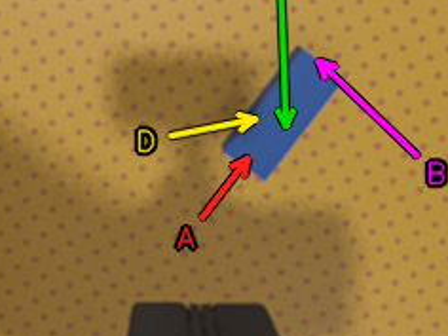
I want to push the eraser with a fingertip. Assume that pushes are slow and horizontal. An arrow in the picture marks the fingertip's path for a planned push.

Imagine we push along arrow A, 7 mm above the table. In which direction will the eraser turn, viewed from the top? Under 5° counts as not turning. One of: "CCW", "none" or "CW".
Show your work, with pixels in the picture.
The push goes from (202, 217) to (247, 158).
In the picture, it goes mostly up.
The center of mass is at (281, 112).
The push's line passes through the center of mass.
Pushing up, through the center of mass, slides it with almost no turn.
Answer: none
